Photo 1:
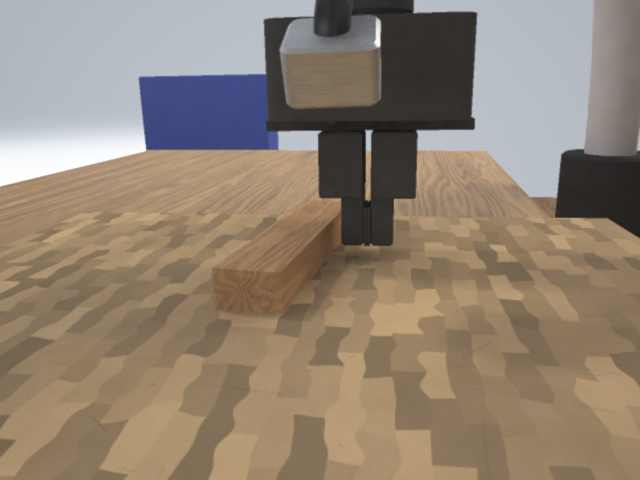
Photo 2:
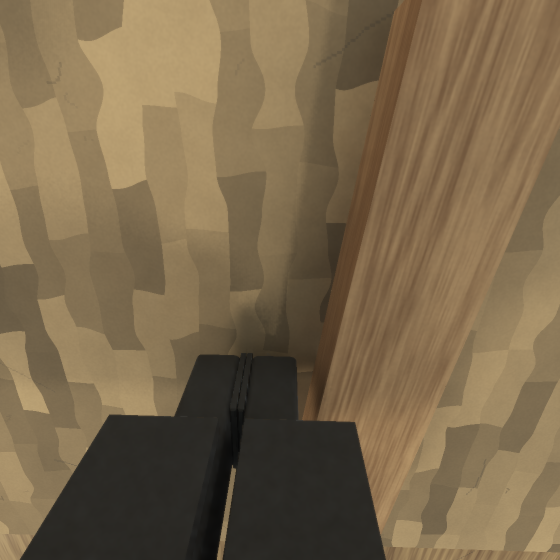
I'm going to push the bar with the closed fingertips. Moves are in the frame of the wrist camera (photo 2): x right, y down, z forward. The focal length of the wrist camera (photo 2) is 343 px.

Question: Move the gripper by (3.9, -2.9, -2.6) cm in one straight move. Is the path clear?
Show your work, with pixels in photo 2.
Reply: Path of the gripper's tip: (247, 380) to (414, 280)
Height above the table: 0.7 cm to 1.8 cm
After 0.9 cm, a finger hits the bar at (318, 417).
Answer: No.

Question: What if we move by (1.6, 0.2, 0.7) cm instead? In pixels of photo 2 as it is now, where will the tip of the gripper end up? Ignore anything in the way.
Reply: (302, 381)
